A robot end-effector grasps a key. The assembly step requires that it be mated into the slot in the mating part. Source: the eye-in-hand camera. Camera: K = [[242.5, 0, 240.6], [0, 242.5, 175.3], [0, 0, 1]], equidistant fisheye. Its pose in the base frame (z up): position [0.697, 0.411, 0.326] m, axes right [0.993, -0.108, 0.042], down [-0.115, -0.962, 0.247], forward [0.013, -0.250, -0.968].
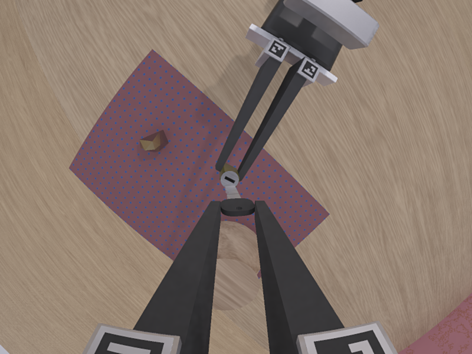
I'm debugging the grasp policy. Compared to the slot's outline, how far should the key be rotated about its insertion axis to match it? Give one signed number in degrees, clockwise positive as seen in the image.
29°

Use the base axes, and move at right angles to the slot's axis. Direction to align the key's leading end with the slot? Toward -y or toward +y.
+y

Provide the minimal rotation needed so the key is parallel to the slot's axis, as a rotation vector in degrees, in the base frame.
[0, -5, 0]

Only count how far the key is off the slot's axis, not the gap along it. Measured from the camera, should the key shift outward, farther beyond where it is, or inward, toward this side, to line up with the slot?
Inward

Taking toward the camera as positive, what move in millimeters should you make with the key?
2 mm

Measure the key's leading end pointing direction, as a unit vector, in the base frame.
[-0.13, 0.04, -0.99]

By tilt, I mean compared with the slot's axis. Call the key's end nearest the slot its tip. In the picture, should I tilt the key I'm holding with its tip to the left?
No

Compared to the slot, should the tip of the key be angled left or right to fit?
Right.

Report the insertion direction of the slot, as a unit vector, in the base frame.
[-0.05, 0.03, -1.00]
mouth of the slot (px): (229, 179)
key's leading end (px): (228, 185)
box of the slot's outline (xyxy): [224, 175, 235, 183]
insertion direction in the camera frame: [-0.09, -0.27, 0.96]

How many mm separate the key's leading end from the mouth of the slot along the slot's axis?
Unclear from this far: about 0 to 18 mm. A closer look would help.
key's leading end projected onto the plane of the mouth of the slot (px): (228, 182)
